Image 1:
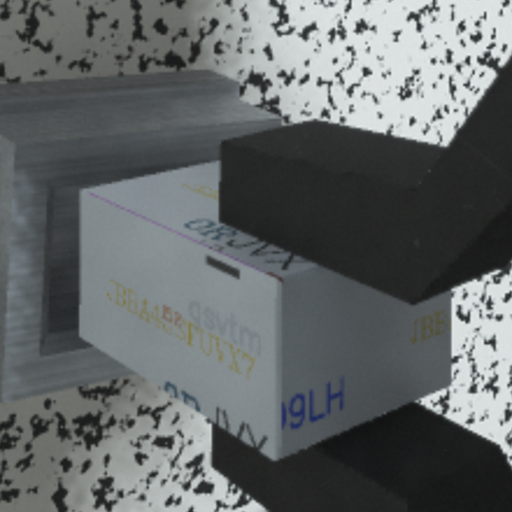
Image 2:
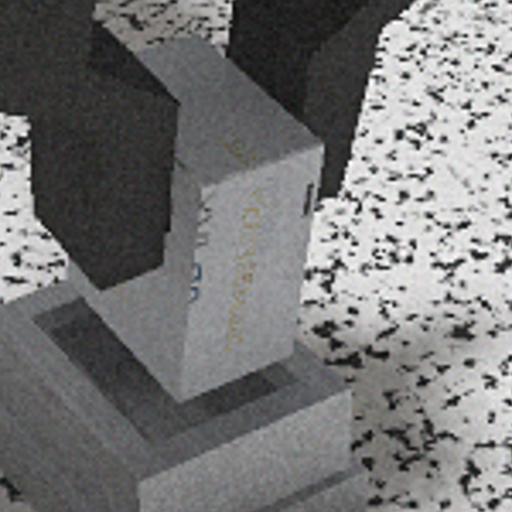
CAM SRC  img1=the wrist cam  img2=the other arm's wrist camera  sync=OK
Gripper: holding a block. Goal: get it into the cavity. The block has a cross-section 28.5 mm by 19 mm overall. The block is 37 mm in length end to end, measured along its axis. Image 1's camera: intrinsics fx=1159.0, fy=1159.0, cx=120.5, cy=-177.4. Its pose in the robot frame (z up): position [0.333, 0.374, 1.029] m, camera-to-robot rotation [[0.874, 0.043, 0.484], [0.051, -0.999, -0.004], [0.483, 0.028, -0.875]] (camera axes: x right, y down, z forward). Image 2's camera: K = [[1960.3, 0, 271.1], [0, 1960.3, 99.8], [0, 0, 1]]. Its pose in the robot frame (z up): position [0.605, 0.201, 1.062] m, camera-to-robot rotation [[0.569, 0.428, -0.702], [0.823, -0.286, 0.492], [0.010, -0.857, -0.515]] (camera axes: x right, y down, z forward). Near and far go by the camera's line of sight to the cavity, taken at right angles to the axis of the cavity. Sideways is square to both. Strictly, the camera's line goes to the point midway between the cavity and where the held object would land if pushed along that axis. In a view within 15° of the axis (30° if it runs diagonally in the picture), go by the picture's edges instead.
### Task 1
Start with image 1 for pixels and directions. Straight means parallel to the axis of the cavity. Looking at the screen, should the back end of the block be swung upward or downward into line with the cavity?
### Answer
downward
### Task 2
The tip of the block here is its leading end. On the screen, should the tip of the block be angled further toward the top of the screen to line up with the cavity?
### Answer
Yes
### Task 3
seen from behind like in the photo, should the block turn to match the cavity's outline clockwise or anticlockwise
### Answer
clockwise
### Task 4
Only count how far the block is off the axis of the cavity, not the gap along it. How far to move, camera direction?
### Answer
2.0 mm away from the camera.
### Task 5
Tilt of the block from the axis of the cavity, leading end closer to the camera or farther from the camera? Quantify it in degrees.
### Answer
5 deg closer
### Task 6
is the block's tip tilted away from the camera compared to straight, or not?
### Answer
no
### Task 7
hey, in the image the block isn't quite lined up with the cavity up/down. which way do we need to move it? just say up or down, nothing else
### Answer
down
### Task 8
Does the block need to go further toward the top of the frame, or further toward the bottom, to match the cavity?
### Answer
Further toward the bottom
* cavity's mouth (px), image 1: (151, 251)
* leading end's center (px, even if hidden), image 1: (164, 240)
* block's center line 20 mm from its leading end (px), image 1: (264, 287)
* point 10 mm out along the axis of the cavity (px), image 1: (189, 277)
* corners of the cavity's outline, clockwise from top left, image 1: (61, 192), (241, 169), (234, 305), (53, 340)
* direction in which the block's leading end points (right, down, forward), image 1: [-0.59, 0.00, 0.81]
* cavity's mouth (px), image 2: (161, 348)
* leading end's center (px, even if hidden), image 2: (177, 318)
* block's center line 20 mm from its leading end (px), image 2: (189, 208)
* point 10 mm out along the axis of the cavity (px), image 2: (160, 291)
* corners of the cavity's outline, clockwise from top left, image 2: (48, 319), (166, 273), (279, 378), (156, 431)
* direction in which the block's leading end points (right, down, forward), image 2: [-0.11, 0.81, 0.58]
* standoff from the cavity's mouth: 3.8 mm
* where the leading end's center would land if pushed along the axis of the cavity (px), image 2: (177, 340)
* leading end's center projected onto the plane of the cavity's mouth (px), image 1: (150, 230)
